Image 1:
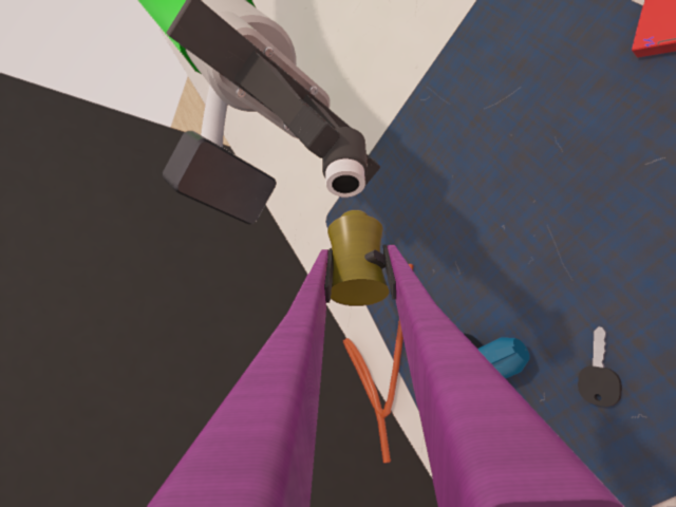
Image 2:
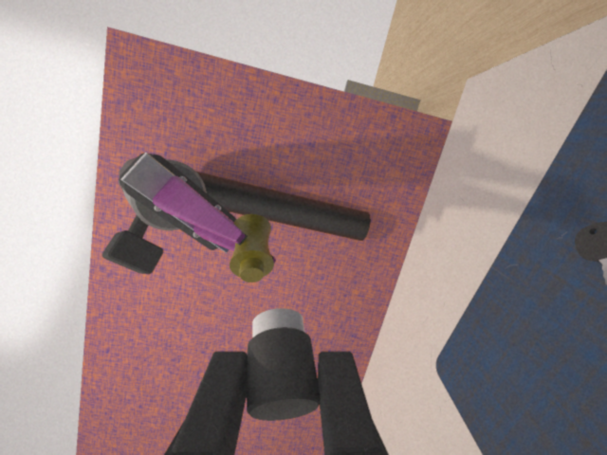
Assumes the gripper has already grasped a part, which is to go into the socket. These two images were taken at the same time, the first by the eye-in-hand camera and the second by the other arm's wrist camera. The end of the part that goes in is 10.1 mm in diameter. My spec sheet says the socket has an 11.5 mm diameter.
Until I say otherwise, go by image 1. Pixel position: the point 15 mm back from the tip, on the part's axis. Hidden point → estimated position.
(356, 255)

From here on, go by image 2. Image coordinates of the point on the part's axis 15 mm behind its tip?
(252, 249)

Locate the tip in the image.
(251, 275)

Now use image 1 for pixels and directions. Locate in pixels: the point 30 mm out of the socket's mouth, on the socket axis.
(348, 246)

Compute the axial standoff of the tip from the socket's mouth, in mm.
27.5

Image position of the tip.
(354, 218)

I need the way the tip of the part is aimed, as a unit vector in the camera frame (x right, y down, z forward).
[-0.02, -0.85, 0.53]

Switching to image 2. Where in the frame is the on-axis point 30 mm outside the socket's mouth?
(272, 252)

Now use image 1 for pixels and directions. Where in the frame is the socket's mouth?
(345, 184)

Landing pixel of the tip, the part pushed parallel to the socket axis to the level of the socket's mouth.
(351, 160)

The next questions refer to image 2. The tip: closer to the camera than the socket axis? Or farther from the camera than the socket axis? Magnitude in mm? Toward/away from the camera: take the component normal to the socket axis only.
10.7 mm farther

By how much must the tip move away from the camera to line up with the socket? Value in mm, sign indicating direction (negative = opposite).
-10.7

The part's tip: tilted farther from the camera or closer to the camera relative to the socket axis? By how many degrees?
0°

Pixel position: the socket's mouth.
(277, 322)

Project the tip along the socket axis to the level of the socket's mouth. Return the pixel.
(251, 340)

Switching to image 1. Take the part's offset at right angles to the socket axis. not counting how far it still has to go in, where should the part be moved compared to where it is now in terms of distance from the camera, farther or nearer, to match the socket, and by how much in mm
farther, 13.5 mm

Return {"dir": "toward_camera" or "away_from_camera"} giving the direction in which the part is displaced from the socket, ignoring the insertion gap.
{"dir": "toward_camera"}

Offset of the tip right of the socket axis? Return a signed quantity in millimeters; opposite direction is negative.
2.7

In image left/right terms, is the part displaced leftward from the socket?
No
